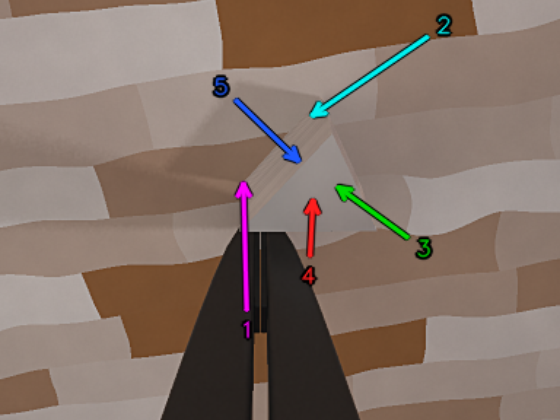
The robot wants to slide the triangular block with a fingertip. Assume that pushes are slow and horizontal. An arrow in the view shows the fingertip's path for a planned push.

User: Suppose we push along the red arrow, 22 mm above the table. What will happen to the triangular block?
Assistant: It slides along with almost no turn.

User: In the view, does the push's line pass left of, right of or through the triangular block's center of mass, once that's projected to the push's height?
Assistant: Through it

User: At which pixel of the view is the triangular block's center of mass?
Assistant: [311, 176]

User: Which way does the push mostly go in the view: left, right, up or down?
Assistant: up

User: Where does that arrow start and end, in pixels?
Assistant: From [310, 255] to [312, 201]
